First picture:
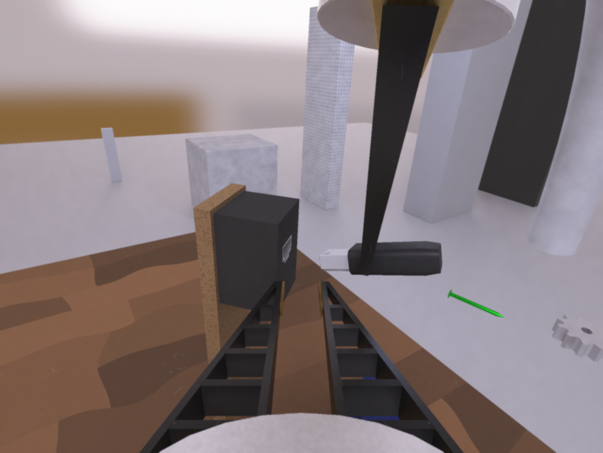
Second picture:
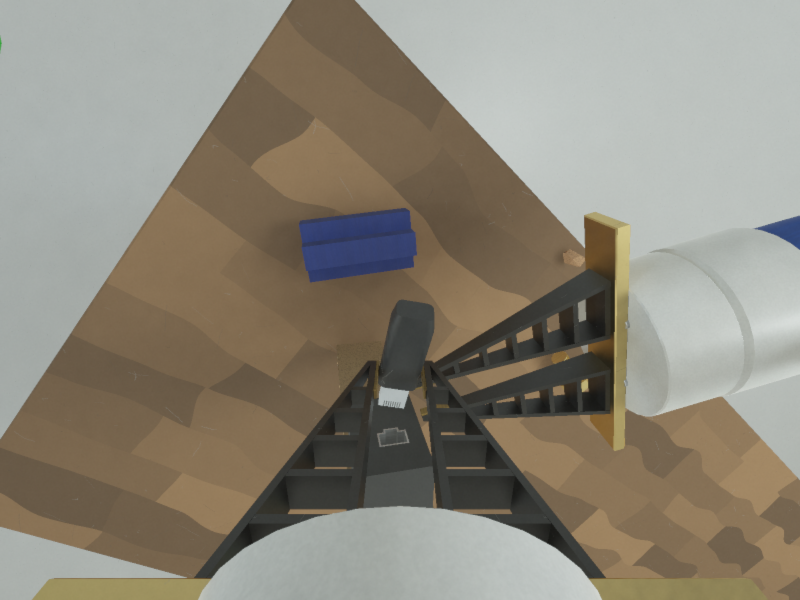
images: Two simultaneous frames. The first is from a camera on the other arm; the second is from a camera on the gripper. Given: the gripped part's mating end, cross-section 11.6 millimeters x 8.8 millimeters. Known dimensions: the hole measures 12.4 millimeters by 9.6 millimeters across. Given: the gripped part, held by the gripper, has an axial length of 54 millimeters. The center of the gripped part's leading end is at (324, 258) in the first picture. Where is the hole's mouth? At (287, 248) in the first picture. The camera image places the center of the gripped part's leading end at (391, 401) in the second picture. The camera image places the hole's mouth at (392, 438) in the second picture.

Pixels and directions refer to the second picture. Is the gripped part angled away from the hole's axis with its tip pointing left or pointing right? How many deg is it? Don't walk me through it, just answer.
Left, 10°

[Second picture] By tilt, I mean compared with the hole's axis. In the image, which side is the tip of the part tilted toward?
Left

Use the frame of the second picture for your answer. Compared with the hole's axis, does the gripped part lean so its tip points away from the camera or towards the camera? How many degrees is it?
Away, 15°

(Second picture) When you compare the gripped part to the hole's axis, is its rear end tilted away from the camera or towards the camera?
Towards

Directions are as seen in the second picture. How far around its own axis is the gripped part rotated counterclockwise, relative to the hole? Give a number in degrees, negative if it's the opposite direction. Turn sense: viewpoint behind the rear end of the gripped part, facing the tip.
-11

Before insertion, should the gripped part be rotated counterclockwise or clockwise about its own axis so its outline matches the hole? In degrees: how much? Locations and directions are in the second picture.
Counterclockwise, 11°

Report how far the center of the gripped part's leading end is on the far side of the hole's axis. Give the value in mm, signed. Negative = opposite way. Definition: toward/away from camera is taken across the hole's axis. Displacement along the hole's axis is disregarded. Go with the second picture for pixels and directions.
2.2

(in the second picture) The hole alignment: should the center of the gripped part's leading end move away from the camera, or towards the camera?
Towards

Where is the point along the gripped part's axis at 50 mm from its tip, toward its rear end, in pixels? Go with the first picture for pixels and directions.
(431, 257)

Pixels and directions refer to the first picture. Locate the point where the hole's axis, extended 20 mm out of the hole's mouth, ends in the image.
(325, 255)

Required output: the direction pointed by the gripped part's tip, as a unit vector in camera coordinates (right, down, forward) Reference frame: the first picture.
[-0.89, 0.05, 0.44]

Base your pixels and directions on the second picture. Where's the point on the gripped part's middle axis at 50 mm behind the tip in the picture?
(413, 317)

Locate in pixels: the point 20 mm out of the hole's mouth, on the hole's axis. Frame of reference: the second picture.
(392, 402)

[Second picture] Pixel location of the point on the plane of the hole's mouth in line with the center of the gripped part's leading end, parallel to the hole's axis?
(391, 434)

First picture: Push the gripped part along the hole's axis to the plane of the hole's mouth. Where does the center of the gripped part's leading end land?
(287, 251)

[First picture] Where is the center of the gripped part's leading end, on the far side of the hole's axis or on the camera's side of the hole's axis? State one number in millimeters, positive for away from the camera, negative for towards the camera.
1.4
